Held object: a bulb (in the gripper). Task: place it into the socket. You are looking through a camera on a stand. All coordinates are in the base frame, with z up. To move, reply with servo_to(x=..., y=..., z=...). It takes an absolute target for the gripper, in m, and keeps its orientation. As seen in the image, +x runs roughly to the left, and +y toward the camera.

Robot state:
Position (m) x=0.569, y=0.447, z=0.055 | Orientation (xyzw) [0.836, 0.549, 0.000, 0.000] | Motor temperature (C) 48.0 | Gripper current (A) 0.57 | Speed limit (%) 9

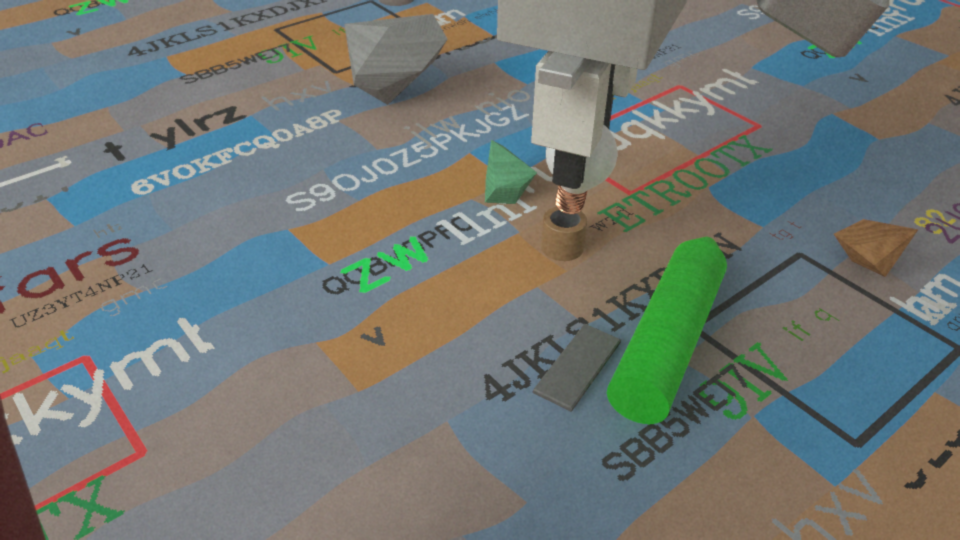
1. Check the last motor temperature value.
48.0 C

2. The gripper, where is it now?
x=0.569, y=0.447, z=0.055

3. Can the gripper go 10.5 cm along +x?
servo_to(x=0.674, y=0.447, z=0.055)

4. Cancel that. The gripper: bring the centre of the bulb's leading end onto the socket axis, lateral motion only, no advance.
servo_to(x=0.570, y=0.447, z=0.055)
